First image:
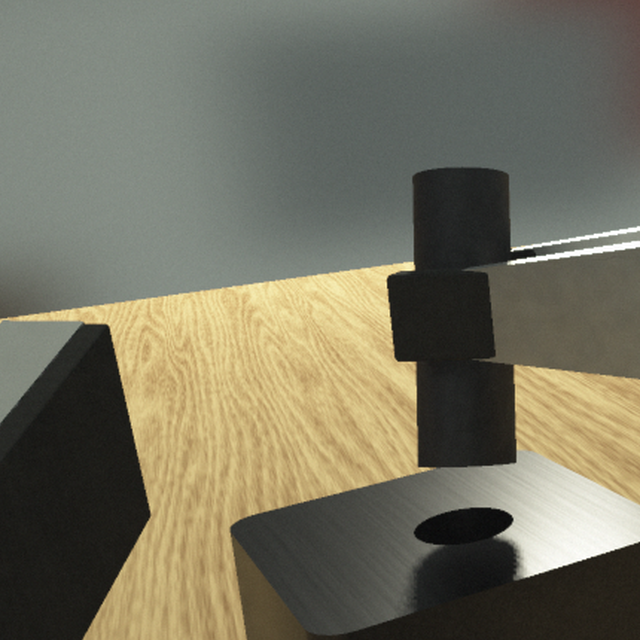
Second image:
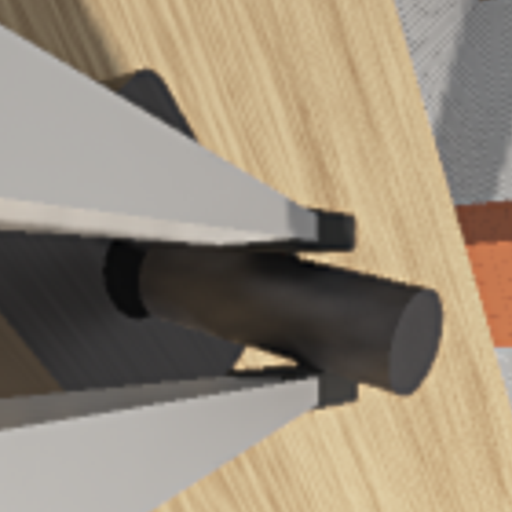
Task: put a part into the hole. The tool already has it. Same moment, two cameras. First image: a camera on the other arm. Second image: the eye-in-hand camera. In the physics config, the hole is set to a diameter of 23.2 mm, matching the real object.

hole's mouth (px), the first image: (463, 525)
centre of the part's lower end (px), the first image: (467, 464)
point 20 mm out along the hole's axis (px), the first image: (454, 443)
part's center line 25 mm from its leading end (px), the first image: (465, 356)
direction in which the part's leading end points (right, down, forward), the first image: [0.04, 0.99, -0.10]
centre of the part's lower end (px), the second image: (172, 274)
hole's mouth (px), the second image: (136, 274)
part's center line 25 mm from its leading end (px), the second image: (252, 296)
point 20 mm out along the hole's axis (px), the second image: (195, 269)
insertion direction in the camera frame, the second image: [-0.82, 0.03, 0.57]
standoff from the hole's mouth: 15 mm
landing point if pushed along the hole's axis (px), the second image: (130, 278)
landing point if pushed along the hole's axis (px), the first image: (474, 523)

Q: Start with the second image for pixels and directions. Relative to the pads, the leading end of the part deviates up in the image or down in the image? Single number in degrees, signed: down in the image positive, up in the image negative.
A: -14

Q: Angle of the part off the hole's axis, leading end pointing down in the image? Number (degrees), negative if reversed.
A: -16

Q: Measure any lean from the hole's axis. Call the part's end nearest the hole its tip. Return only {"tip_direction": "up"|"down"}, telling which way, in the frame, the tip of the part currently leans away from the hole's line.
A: {"tip_direction": "up"}

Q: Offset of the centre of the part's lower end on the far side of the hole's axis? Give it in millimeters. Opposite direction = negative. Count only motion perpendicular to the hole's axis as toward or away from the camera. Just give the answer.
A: -2

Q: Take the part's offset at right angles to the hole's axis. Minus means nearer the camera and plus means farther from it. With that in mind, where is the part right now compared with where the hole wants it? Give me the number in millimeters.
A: -2 mm
